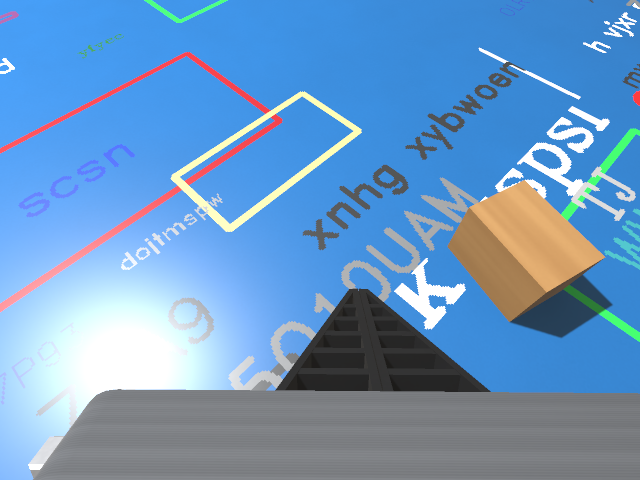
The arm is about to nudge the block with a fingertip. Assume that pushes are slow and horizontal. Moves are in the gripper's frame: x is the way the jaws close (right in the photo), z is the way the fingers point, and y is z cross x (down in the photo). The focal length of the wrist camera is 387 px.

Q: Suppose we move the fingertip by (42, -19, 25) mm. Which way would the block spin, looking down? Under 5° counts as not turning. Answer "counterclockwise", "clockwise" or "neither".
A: clockwise
